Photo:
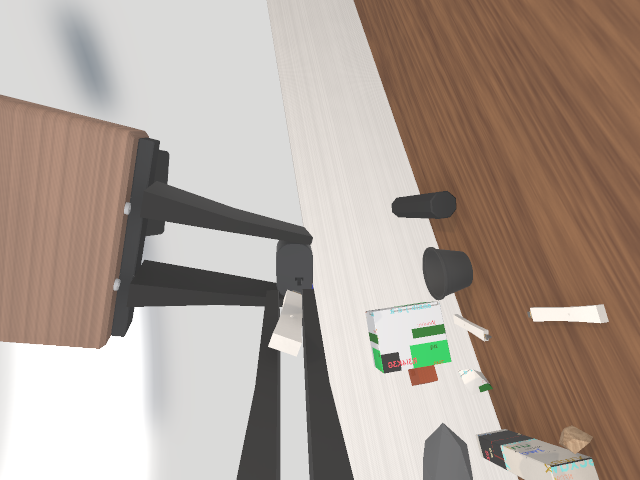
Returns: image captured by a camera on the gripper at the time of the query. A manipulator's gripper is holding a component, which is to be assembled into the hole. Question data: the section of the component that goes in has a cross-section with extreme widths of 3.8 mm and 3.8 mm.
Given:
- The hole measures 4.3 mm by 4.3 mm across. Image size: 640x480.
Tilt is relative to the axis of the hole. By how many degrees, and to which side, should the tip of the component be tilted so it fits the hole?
4.1° to the left
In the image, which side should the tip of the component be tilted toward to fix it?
Left
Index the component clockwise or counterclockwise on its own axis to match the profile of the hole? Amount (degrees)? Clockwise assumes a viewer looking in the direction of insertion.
Unclear from this view: probably between 6.0 deg clockwise and 28.0 deg counterclockwise. A closer look or another angle would help.
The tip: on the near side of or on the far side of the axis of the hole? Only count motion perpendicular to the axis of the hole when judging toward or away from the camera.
Near side
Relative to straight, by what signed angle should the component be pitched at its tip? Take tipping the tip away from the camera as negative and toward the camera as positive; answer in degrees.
+11.6°
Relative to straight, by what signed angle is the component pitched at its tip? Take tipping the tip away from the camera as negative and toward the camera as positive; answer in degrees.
-11.6°
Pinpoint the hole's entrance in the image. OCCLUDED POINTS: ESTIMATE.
(299, 281)
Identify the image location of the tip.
(295, 295)
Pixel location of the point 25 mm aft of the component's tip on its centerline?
(292, 311)
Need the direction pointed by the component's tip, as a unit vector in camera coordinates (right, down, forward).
[-0.01, -0.10, 0.99]
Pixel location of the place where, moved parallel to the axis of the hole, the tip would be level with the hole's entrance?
(294, 277)
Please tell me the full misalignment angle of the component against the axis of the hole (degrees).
12.3 deg
